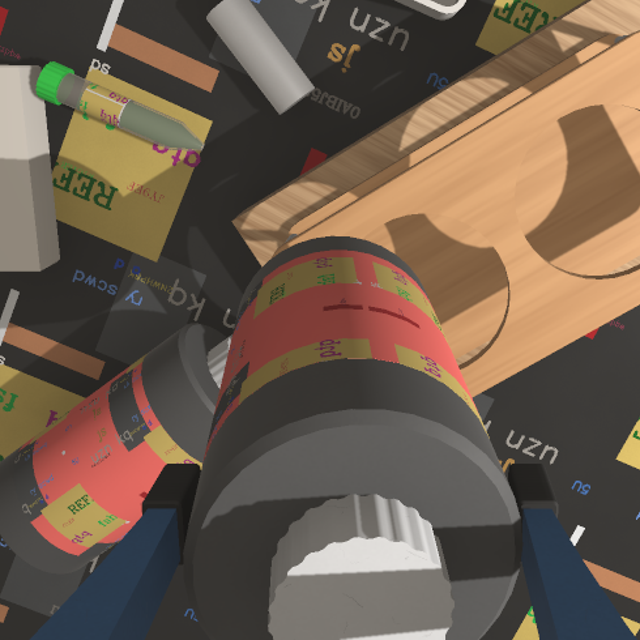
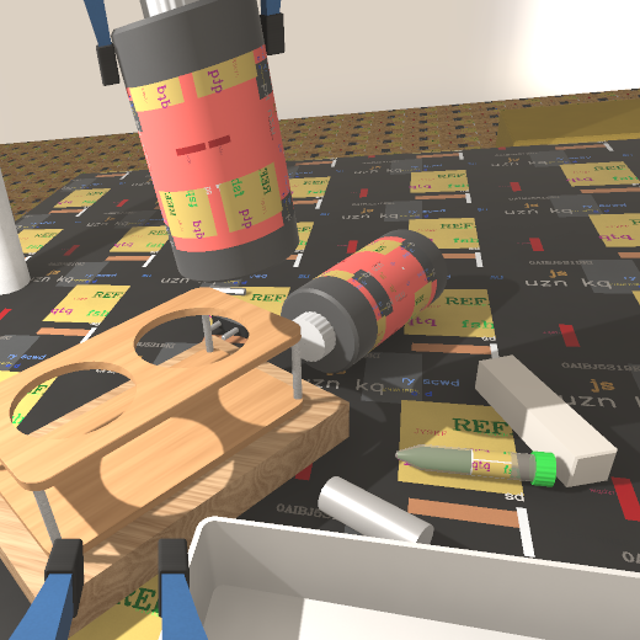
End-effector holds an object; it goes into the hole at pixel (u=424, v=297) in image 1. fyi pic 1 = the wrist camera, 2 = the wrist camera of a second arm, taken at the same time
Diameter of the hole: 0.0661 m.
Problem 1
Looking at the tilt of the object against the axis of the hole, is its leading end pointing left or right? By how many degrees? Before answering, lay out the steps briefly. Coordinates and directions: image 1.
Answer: Leading end at [335, 327]
50 mm back along its center line: [342, 399]
If it were straight, that would be at [319, 389]
The difference has a component of 23.7 px right
At about 3.75 px/mm, that's 23.7 / 3.75 = 6.3 mm
Its back end leans asin(6.3 / 50) = 7° that way, so its leading end points left
Answer: 7° left
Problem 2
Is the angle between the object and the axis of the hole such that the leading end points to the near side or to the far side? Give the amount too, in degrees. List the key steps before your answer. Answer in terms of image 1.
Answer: Leading end at [335, 327]
50 mm back along its center line: [342, 399]
If it were straight, that would be at [319, 389]
The difference has a component of 8.4 px to the far side
At about 3.48 px/mm, that's 8.4 / 3.48 = 2.4 mm
Its back end leans asin(2.4 / 50) = 3° that way, so its leading end points to the near side
Answer: 3° to the near side
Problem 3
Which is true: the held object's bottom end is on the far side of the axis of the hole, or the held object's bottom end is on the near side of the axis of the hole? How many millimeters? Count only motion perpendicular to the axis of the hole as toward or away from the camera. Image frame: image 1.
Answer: 0.4 mm to the near side
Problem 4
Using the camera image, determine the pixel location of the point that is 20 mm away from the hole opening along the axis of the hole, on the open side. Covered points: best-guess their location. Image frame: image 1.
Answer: [425, 314]
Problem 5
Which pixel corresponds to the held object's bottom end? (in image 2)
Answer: [238, 256]
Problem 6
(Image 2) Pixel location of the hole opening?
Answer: [190, 335]
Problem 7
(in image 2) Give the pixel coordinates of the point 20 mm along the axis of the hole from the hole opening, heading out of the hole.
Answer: [186, 304]
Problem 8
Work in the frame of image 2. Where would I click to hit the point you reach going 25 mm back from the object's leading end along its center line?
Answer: [227, 210]
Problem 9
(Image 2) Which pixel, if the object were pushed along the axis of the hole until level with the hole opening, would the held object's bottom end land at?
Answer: [244, 328]
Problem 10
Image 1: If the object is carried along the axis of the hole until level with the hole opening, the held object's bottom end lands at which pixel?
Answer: [345, 290]
